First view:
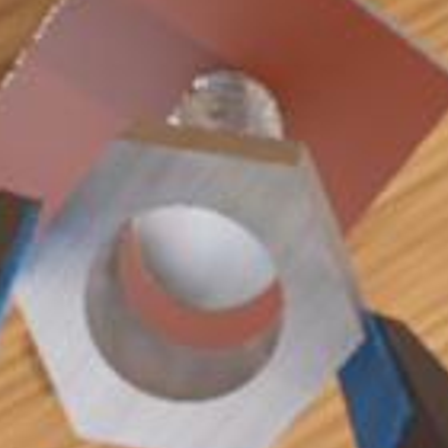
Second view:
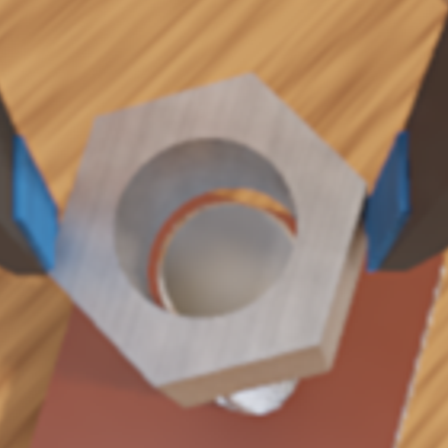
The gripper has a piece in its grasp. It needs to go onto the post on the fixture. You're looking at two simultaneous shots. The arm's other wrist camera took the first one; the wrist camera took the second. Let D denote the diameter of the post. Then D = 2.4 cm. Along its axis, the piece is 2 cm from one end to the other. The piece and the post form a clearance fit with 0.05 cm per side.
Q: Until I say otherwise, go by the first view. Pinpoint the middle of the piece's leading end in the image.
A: [204, 264]
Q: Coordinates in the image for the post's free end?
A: [210, 238]
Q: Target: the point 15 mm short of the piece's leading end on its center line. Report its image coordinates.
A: [189, 294]
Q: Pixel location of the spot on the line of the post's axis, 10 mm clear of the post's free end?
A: [207, 259]
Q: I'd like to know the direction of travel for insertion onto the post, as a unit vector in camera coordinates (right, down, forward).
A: [0.06, -0.24, 0.97]
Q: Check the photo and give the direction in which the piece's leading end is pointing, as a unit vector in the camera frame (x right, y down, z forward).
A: [0.14, -0.19, 0.97]
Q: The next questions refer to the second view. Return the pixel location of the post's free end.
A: [230, 271]
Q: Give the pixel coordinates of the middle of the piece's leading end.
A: [228, 267]
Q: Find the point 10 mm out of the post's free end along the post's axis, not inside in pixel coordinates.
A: [226, 254]
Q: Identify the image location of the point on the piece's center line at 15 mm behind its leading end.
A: [211, 238]
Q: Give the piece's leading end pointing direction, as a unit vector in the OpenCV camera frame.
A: [0.13, 0.13, 0.98]
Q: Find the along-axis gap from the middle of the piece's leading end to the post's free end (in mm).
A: 8.1
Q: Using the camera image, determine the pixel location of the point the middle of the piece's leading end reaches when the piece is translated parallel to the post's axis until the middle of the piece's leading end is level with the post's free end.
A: [231, 280]
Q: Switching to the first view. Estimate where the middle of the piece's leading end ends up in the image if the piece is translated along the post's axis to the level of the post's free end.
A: [207, 247]
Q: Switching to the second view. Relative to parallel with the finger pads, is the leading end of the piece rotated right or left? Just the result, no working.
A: Right
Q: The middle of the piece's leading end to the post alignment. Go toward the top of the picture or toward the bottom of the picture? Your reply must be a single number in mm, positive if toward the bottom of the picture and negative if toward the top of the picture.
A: -1.5
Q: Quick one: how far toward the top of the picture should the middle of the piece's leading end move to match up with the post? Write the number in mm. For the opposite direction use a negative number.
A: +1.5
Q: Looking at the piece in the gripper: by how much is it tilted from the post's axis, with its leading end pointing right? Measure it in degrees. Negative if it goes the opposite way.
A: +6
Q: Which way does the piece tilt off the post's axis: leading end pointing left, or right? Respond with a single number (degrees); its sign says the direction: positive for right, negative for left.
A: +6
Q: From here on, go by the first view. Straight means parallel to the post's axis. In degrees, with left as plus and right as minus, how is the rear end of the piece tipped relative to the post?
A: +5°
